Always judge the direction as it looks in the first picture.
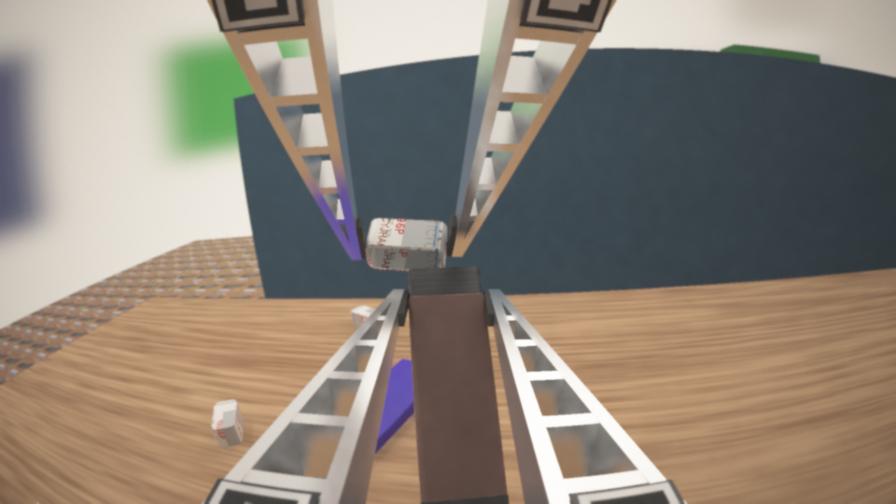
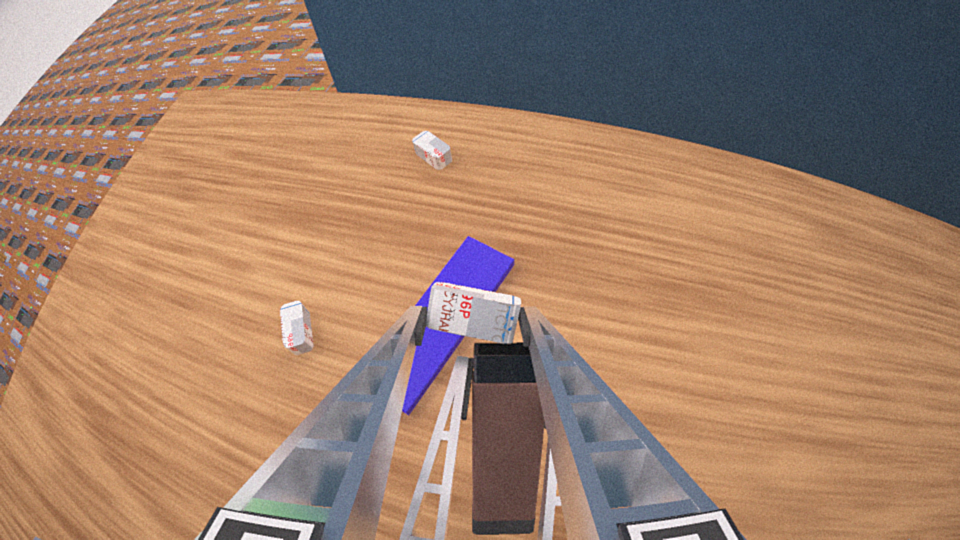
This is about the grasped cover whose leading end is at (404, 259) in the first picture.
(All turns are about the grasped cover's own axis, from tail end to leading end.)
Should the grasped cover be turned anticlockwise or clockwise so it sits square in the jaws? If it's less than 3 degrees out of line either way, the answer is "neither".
clockwise
